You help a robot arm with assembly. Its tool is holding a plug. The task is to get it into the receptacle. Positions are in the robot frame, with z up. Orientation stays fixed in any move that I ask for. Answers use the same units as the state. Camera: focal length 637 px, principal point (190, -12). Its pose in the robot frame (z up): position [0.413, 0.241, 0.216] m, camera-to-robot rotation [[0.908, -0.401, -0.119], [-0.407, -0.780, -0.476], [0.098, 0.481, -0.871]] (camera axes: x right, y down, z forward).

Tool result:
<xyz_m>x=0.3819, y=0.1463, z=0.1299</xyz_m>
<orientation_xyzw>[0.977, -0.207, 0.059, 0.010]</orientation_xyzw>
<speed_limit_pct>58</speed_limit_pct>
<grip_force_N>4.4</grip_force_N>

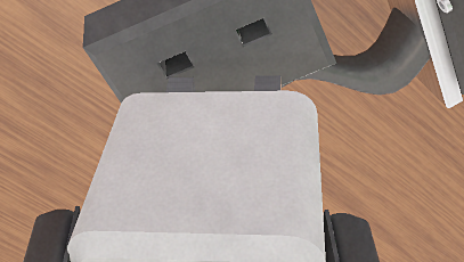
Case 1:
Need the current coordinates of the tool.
x=0.3819, y=0.1463, z=0.1299

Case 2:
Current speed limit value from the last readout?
58%

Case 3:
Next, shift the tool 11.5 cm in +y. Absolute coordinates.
x=0.3819, y=0.2613, z=0.1299
